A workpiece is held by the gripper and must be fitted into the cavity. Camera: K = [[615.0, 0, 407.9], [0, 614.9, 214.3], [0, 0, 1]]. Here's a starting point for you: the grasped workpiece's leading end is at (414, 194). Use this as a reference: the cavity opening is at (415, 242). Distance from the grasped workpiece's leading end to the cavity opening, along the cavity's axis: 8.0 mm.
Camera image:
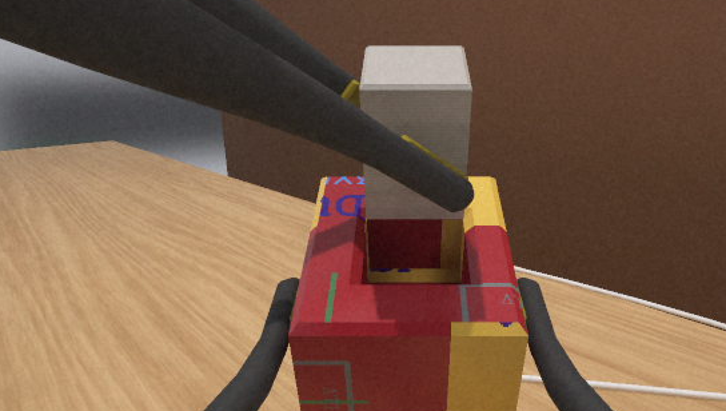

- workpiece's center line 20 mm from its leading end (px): (415, 91)
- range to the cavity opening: 11.2 cm
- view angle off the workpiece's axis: 56°
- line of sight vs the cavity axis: 51°
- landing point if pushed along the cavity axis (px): (414, 230)
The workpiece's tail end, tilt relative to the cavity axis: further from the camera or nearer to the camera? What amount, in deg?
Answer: 0°
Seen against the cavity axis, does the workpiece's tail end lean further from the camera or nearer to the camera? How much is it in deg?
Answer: 0°
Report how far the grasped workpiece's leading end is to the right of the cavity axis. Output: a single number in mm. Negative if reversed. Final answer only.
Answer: 0
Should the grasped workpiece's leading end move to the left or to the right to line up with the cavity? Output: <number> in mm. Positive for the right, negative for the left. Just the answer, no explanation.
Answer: 0
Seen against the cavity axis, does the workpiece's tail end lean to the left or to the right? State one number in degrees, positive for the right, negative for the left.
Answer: 0
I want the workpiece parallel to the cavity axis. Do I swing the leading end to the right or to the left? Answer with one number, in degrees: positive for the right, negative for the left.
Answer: 0
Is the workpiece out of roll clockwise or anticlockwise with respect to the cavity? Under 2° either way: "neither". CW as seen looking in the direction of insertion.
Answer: neither
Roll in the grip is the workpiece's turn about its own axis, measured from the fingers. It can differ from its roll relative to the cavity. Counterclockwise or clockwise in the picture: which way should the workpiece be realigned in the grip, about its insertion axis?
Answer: counterclockwise
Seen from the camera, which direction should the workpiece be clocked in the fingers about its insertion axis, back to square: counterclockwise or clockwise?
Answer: counterclockwise
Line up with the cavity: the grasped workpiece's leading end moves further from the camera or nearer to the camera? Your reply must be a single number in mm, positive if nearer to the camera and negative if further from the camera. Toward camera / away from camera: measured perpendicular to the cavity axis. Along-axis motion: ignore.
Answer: 4
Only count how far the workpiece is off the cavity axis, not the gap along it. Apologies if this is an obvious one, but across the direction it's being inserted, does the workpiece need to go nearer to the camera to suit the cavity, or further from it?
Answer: nearer
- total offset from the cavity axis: 4 mm
